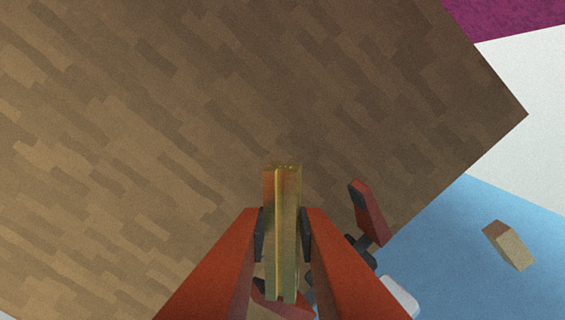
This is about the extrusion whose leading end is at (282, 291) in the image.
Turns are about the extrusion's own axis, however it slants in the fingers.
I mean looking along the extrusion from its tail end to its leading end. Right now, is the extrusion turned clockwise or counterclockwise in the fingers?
Clockwise
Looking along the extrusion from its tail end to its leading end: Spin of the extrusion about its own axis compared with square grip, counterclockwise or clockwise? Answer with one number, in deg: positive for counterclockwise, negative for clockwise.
-12
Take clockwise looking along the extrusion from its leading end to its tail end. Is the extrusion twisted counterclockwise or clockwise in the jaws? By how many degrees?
12 degrees counterclockwise
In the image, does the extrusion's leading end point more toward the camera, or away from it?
Away
